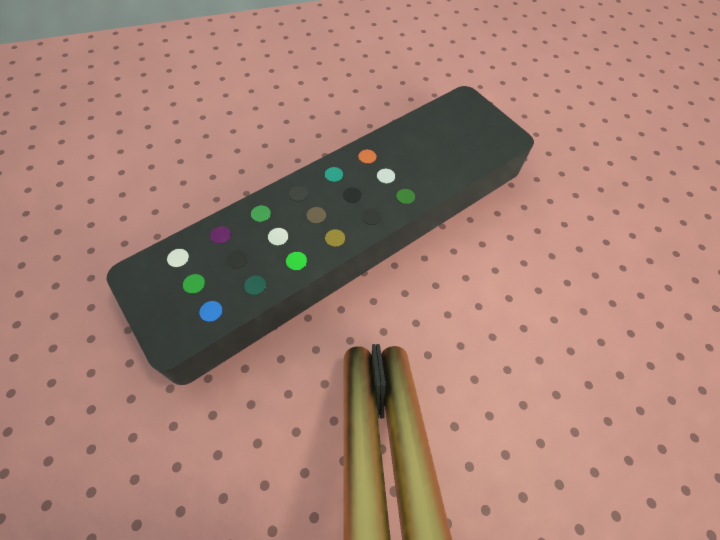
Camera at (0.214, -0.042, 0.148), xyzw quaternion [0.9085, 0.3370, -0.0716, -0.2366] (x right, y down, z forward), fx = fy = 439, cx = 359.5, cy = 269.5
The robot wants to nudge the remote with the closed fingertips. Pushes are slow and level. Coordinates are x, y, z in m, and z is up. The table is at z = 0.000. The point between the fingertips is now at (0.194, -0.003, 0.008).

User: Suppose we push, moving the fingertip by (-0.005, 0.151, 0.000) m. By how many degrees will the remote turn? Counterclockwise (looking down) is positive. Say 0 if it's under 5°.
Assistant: 0
